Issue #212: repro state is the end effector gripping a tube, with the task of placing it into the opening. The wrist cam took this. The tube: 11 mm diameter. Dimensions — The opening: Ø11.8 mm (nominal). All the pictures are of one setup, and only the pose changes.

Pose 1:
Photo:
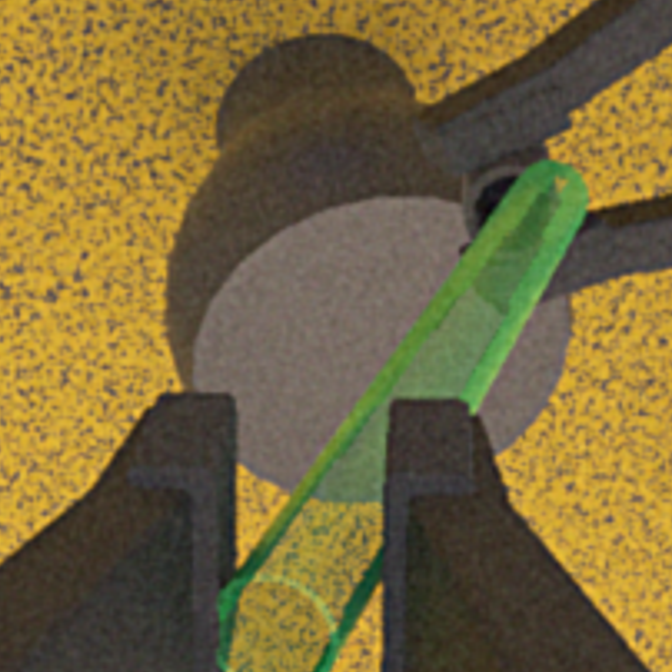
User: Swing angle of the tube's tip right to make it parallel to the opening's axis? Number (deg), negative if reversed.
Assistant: -11
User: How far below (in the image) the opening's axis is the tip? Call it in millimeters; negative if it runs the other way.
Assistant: -5.1
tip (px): [551, 197]
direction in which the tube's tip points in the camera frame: [0.20, -0.39, 0.90]

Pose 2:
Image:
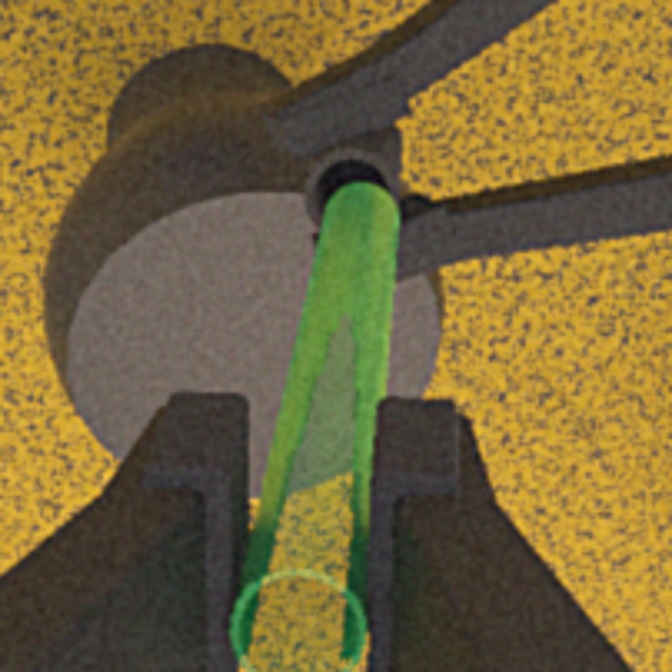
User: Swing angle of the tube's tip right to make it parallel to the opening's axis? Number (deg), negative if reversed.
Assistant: 0
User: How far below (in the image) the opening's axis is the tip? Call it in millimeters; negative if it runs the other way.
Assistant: -0.1
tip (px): [361, 220]
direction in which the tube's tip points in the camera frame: [0.01, -0.37, 0.93]

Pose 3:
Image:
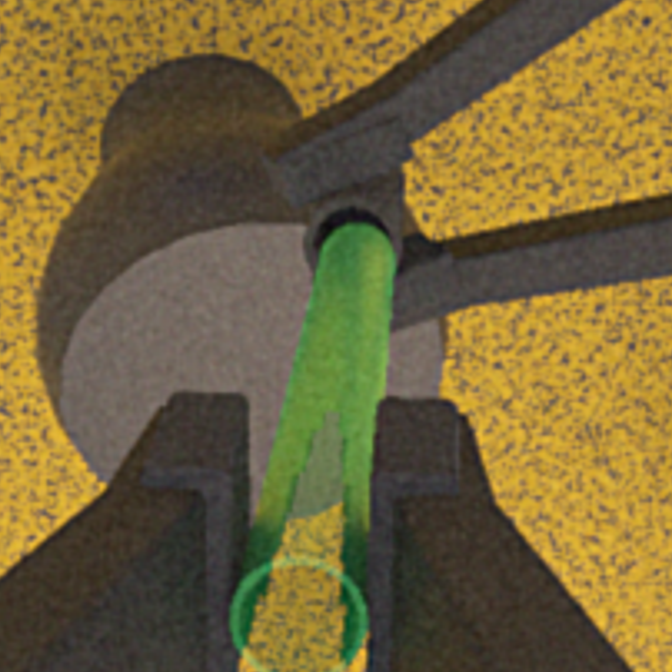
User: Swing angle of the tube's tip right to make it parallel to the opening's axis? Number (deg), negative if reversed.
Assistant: 0
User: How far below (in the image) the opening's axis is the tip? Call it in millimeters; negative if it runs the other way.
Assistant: +1.3
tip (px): [357, 260]
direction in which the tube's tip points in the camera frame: [0.01, -0.33, 0.95]

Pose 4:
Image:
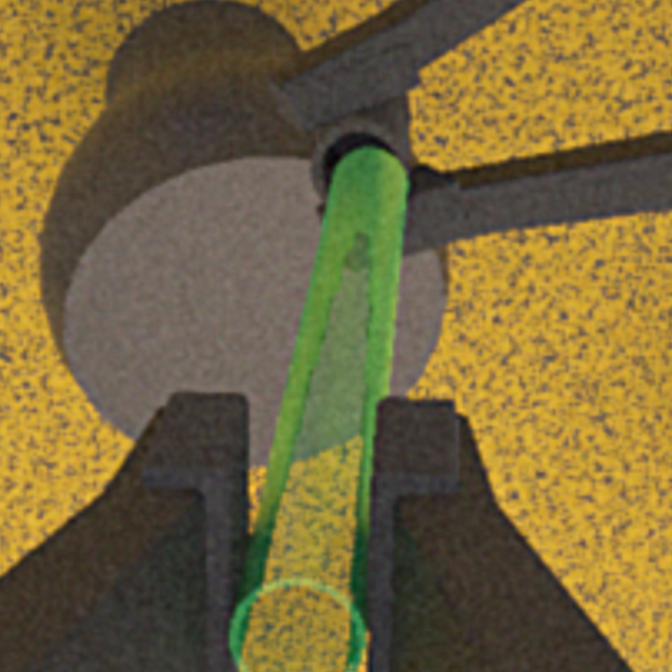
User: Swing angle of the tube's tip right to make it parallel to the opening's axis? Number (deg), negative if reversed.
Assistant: 0
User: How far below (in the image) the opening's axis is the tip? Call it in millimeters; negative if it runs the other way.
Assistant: +0.1
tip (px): [369, 185]
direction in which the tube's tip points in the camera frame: [0.02, -0.40, 0.92]
